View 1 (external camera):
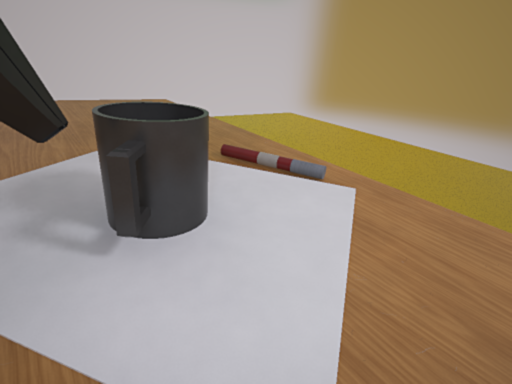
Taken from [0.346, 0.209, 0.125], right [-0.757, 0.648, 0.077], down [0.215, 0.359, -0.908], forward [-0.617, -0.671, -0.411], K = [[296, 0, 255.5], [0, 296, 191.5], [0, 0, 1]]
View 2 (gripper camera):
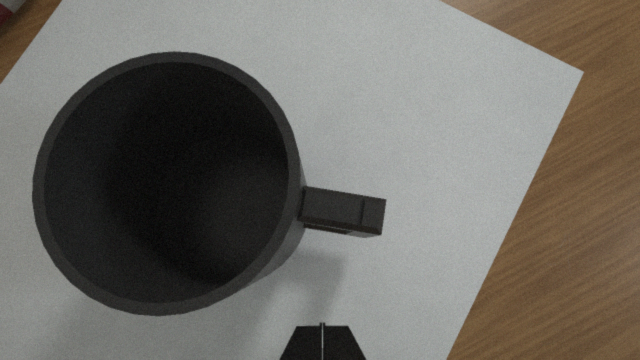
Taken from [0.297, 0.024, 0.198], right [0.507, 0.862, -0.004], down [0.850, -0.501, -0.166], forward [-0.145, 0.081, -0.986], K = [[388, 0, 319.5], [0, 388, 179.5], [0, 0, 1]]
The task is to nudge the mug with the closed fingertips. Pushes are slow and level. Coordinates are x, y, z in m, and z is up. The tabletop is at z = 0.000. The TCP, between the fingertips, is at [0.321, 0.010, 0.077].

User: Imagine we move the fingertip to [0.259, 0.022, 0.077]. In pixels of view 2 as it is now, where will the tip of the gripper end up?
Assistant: [257, 145]

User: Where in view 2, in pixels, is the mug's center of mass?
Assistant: [226, 198]

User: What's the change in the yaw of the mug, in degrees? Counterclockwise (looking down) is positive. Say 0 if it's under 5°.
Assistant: 34

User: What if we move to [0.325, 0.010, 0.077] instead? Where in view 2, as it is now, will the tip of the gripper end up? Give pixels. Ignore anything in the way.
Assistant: [329, 351]
